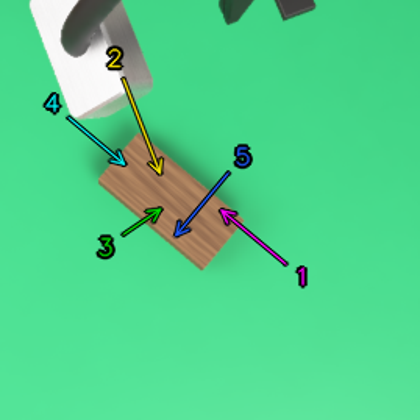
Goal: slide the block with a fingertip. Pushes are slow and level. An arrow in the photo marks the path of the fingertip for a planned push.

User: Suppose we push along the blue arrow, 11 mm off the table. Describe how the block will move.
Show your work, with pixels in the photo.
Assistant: The push goes from [228, 172] to [176, 235].
In the photo, it goes mostly down.
The center of mass is at [170, 201].
The push's line passes right of the center of mass.
Pushing down, right of the center of mass, turns it clockwise.
Answer: It slides, and turns clockwise by about 40° (seen from above).
